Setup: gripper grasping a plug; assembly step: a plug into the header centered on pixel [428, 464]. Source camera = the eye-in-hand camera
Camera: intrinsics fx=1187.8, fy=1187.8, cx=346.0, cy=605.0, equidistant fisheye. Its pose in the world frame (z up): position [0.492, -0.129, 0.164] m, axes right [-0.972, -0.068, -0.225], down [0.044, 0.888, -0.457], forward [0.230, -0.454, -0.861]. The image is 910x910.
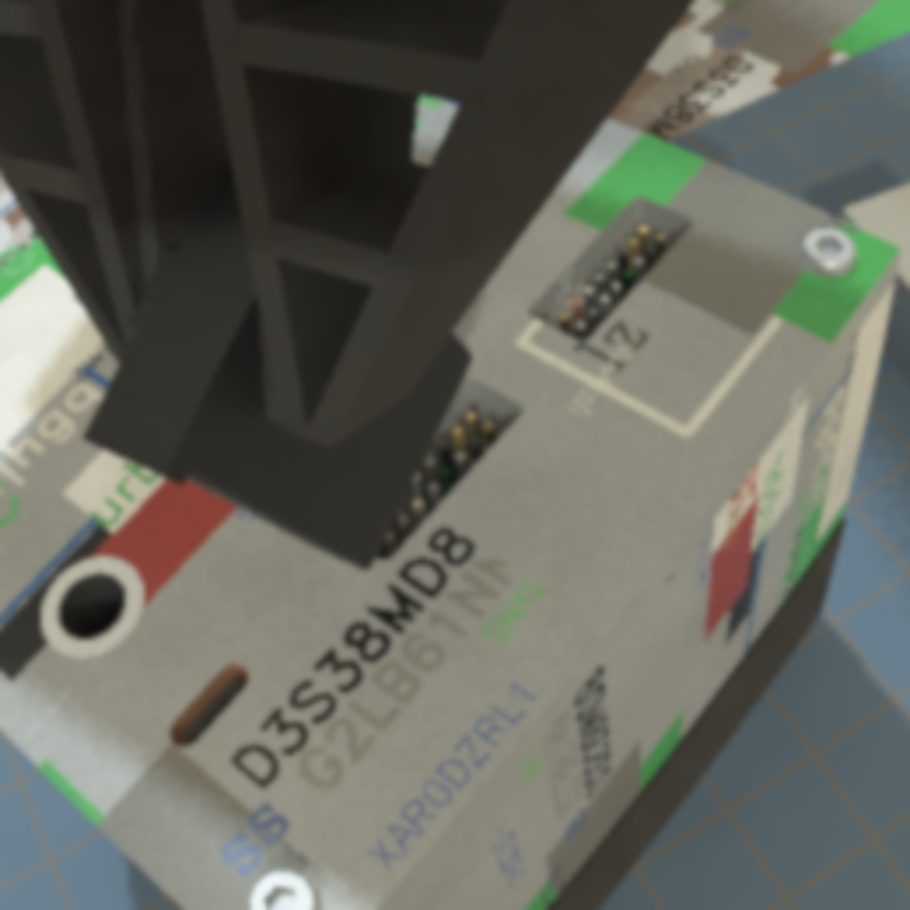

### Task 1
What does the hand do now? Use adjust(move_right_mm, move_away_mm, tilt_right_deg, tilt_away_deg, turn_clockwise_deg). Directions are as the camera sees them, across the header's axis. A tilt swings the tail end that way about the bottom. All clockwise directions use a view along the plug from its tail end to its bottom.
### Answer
adjust(2.6, 5.1, 16, 11, 8)
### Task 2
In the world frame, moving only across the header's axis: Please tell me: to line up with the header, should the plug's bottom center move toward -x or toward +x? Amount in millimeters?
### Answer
-x, 1.0 mm
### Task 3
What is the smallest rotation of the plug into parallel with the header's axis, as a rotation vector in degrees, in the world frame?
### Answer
[15, -12, 0]
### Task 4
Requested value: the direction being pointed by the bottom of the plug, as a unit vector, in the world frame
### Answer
[-0.20, -0.25, -0.95]
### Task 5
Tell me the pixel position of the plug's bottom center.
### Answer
(390, 449)
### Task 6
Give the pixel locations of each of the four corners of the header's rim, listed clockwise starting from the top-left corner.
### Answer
(466, 374), (527, 408), (386, 564), (326, 524)
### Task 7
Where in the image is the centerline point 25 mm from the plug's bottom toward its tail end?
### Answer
(226, 320)
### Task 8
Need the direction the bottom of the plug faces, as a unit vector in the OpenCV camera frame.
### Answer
[0.43, 0.20, 0.88]
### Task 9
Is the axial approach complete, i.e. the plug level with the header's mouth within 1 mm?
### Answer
No
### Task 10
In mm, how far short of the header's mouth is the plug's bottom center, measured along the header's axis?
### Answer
10.7 mm
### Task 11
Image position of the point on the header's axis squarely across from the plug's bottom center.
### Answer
(406, 391)
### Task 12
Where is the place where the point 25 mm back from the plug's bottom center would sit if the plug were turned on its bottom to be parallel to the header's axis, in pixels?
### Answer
(311, 222)
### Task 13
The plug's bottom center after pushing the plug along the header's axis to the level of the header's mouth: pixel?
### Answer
(414, 520)
